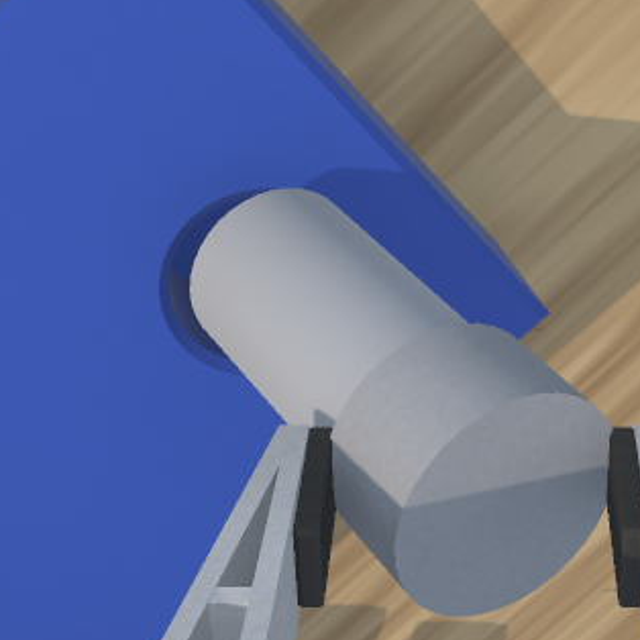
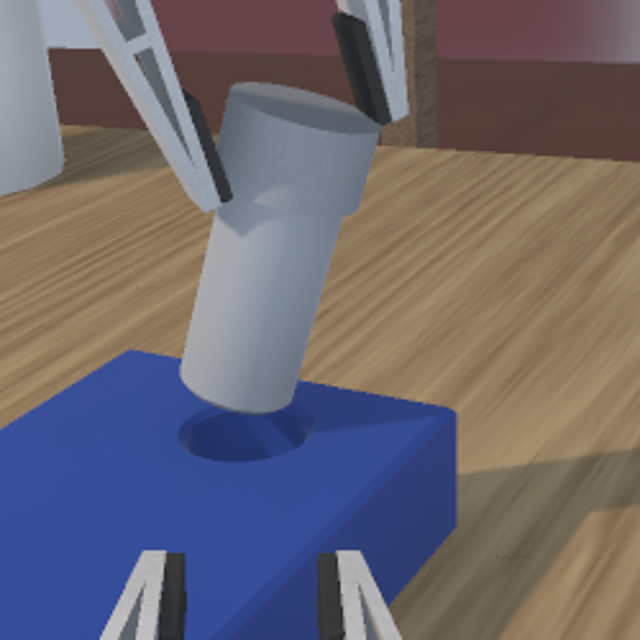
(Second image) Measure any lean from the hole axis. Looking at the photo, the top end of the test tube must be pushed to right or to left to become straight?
left
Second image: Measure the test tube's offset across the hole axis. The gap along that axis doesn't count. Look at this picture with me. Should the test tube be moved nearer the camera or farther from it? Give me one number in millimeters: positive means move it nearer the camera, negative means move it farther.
+4.4 mm
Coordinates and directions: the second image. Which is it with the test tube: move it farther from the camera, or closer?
Move it closer to the camera, 4.4 mm.
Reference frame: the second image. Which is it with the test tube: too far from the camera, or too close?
Too far from the camera, 4.4 mm.
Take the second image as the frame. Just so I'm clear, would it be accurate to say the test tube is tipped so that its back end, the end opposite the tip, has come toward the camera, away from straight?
Yes
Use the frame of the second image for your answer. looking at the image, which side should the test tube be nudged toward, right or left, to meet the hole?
right
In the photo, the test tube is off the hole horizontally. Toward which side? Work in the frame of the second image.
The left side
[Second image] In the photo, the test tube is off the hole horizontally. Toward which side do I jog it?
The right side
